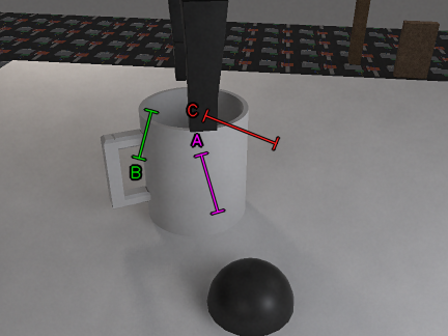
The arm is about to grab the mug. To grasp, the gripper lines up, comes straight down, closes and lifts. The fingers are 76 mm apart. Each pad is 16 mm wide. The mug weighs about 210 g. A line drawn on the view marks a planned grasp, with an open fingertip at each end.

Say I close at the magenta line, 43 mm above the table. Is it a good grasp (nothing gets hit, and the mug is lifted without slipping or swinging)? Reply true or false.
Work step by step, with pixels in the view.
Open fingertips: (201, 154) and (217, 211)
Way in: clear.
The fingers overlap it by 43 mm from their tips.
Width at the pads: 6 mm
Once gripped, the pads press on it head-on.
Weight: about 210 g
Center of mass: (188, 168), 37 mm horizontally from the middle of where it's gripped
The pads can hold that.
Answer: true
